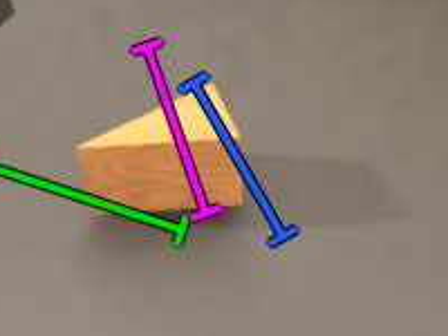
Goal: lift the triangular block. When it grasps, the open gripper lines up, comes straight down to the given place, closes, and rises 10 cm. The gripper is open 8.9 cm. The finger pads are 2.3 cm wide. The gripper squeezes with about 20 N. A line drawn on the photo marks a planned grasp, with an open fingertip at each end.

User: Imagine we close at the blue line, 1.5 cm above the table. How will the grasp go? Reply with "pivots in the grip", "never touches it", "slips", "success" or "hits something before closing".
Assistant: success
